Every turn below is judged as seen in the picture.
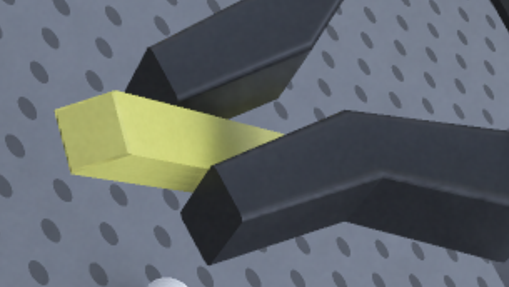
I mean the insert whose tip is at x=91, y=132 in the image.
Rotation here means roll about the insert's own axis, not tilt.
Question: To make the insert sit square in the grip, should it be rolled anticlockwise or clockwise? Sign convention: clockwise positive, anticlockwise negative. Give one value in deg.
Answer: -13
